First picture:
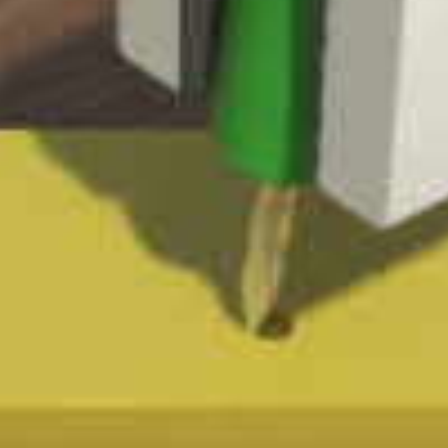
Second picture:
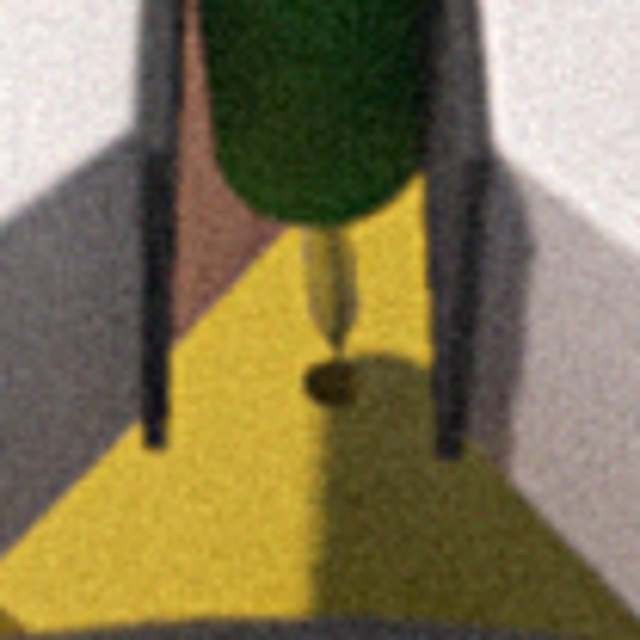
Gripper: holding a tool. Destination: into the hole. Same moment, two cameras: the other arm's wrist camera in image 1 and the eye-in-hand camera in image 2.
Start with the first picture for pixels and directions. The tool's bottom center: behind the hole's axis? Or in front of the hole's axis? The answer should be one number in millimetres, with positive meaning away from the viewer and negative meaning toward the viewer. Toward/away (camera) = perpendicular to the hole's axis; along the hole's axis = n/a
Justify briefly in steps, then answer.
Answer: The first picture: bottom at (251, 332), hole at (272, 326)
The second picture: bottom at (337, 354), hole at (331, 383)
Let g be the gap along the axis, d the offset away from the first picture's camera, and s the offset to the right in the first picture
s ≈ -1.5 mm
In the first picture it looks -0.6 mm out along the axis: 0.71 g + 0.7 d = -0.6
In the second picture it looks 1.6 mm out along the axis: 0.6 g - 0.61 d - 0.51 s = 1.6
Solving: g = 0.3 mm, d = -1.1 mm
So: -1.1
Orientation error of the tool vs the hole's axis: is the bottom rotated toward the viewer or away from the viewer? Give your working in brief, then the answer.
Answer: If it were straight, the tool would be seen about 45° from end-on
It's seen about 48° from end-on
Its back end leans 48 - 45 = 3° away from the viewer, so its bottom points toward the viewer
So: Toward
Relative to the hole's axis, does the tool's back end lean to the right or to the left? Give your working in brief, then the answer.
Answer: Bottom at (251, 332)
30 mm back along its center line: (308, 14)
If it were straight, that would be at (285, 24)
The difference has a component of 21.7 px to the right
At about 14.46 px/mm, that's 21.7 / 14.46 = 1.5 mm
Its back end leans asin(1.5 / 30) = 3° that way, so its bottom points to the left
So: Right
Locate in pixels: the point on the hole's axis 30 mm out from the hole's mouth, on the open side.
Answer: (308, 19)
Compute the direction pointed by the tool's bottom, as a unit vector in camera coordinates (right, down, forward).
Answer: [-0.10, 0.67, 0.73]
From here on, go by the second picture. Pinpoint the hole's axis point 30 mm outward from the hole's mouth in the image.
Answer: (301, 4)
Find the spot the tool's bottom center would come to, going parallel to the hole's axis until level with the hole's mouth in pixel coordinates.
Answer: (337, 355)
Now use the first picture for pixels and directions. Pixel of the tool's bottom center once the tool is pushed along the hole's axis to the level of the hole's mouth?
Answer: (251, 333)
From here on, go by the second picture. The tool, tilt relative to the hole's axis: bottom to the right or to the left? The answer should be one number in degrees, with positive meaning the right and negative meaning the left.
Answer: 0
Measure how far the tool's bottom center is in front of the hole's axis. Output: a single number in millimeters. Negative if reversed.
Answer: -1.8
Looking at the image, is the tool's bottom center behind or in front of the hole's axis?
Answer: Behind
